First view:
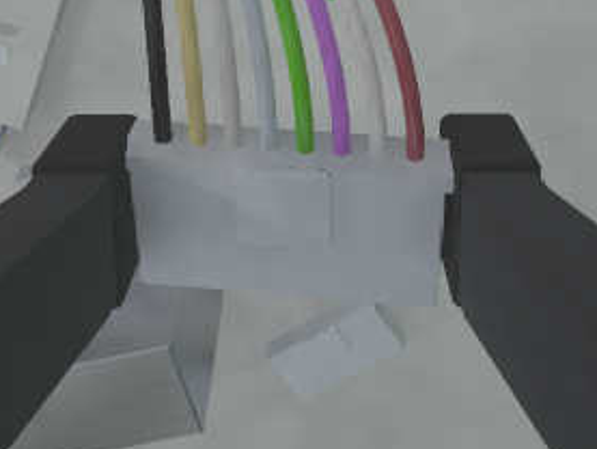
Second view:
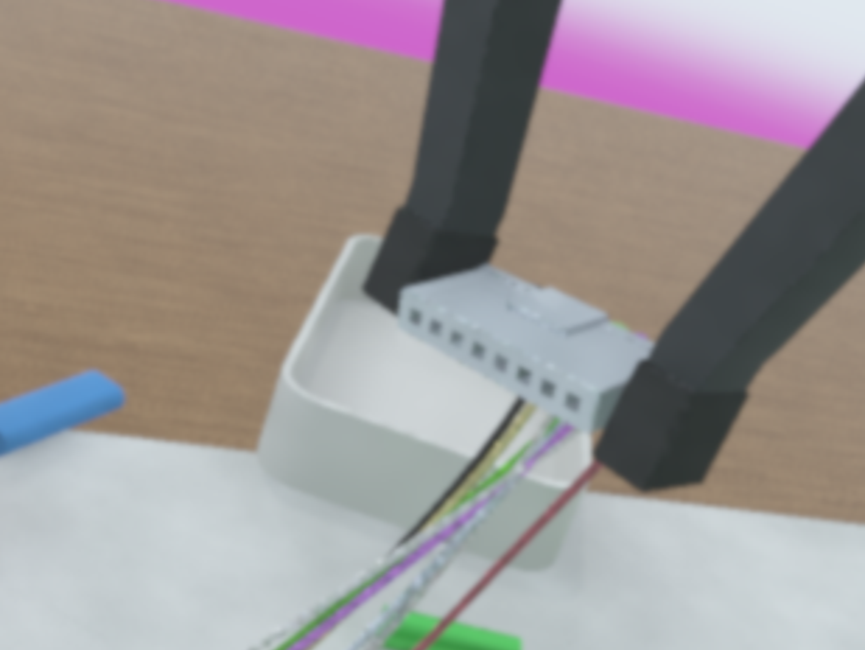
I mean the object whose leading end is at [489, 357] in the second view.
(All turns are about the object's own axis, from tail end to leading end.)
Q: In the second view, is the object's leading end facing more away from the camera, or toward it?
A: Toward
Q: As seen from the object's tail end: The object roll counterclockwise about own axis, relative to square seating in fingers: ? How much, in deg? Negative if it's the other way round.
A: -7
